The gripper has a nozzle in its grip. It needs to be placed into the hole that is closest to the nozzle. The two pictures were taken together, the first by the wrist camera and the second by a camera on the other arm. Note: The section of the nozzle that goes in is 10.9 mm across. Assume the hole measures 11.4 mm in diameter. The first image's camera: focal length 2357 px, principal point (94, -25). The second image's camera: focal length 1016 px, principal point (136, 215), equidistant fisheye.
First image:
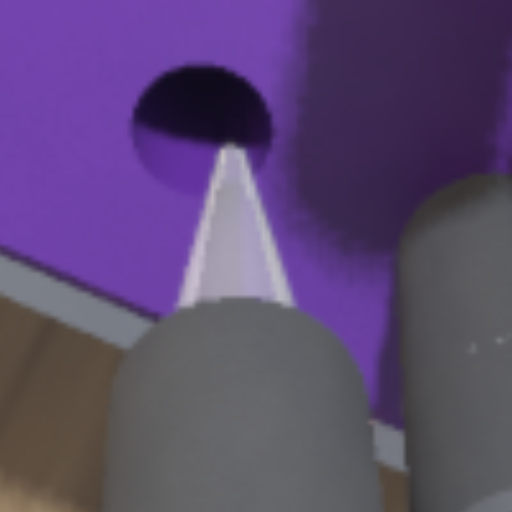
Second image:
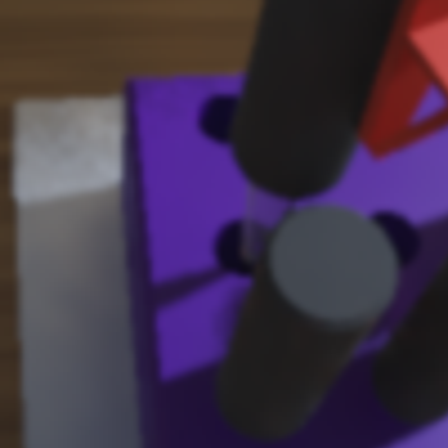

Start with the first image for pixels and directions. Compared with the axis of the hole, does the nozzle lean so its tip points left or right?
Left

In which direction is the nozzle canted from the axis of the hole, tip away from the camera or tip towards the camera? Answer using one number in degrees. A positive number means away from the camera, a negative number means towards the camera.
-1

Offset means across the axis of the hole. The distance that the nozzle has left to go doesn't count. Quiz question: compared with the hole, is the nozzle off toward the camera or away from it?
Away from it
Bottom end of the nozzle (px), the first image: (231, 158)
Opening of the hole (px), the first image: (201, 130)
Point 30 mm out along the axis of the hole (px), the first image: (176, 288)
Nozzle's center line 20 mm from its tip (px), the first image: (234, 270)
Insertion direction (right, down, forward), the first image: [0.10, -0.29, 0.95]
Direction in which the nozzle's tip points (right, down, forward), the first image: [0.04, -0.32, 0.94]
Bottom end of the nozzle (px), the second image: (248, 255)
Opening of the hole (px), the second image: (245, 247)
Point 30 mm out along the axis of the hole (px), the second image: (272, 159)
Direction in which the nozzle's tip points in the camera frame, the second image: [-0.04, 0.40, 0.92]
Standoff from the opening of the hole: 2.7 mm
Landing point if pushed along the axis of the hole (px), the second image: (246, 262)
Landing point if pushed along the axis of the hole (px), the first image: (233, 145)
